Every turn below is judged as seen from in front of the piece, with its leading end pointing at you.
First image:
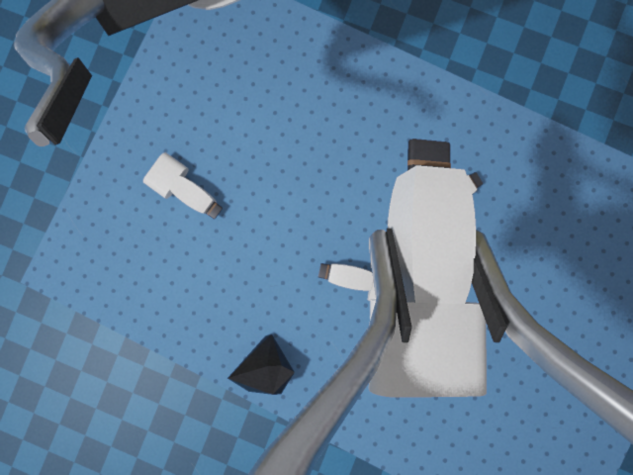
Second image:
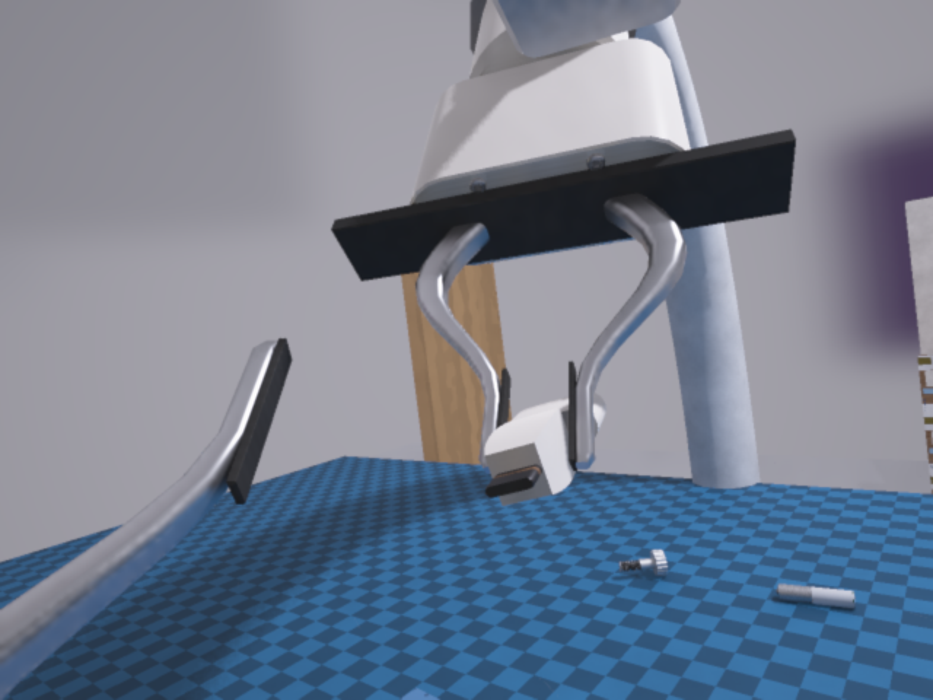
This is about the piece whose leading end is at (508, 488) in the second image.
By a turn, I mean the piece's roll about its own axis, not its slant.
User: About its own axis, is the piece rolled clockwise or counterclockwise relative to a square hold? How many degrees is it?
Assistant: 12° counterclockwise
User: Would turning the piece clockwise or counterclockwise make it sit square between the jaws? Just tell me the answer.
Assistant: clockwise
